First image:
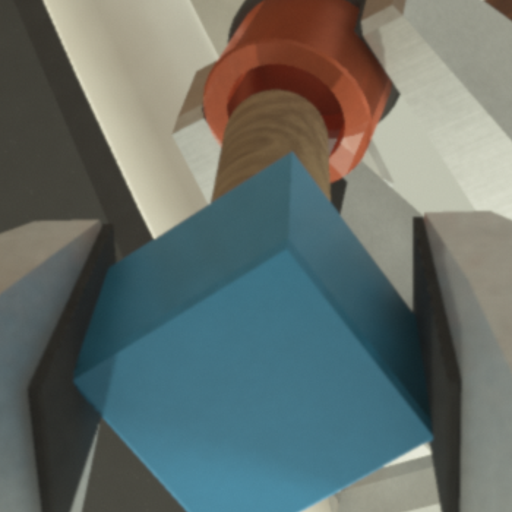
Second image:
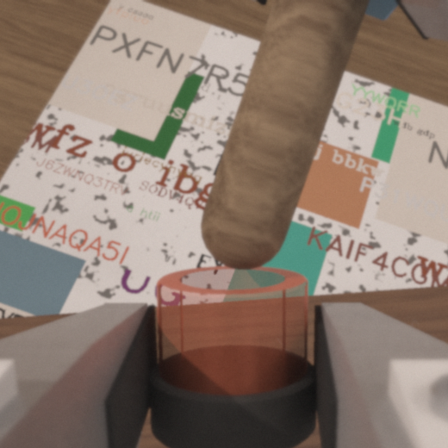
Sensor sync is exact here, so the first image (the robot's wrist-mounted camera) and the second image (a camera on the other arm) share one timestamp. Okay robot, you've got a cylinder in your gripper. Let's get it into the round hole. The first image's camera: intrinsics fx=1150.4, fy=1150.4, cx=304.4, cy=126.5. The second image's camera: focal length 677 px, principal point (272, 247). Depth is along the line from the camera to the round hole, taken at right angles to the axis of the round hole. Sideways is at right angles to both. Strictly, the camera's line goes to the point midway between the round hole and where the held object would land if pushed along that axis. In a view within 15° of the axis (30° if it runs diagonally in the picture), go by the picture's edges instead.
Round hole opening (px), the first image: (285, 117)
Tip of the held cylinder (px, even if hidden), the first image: (277, 123)
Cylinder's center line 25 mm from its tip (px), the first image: (270, 205)
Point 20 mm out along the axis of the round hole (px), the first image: (238, 205)
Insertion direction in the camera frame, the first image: [0.27, -0.54, 0.80]
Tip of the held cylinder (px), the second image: (230, 266)
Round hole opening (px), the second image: (232, 278)
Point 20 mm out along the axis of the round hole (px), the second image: (231, 149)
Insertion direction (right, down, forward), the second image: [0.00, 0.99, 0.15]
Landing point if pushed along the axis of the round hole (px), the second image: (230, 278)
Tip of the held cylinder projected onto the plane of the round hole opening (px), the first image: (281, 116)
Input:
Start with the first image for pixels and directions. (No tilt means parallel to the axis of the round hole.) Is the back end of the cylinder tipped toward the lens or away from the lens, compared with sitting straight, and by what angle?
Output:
Toward the lens, 17°
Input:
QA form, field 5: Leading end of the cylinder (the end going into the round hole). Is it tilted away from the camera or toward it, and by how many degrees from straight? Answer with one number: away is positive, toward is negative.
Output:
17°
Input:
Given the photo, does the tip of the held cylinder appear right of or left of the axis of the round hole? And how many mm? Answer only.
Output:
0.5 mm left
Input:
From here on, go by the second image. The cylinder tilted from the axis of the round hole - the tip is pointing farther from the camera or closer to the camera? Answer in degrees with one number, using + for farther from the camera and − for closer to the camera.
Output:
0
